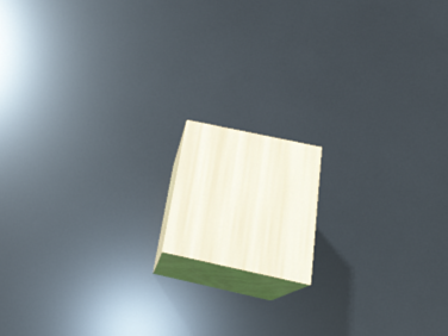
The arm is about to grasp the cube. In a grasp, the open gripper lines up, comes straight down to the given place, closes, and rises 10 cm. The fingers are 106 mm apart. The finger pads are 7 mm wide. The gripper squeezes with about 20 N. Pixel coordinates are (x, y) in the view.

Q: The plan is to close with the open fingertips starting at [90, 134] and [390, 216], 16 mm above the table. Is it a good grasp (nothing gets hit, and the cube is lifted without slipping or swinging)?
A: Yes.
